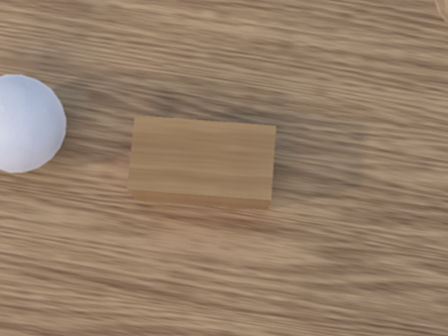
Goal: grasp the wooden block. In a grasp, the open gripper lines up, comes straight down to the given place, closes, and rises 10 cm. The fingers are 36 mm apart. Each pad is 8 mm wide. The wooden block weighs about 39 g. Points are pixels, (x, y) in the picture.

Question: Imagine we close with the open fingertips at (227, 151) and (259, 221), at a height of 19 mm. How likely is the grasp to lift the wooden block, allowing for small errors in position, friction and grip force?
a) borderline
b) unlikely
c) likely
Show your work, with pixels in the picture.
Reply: Way in: a finger hits the wooden block at (234, 140).
Answer: b
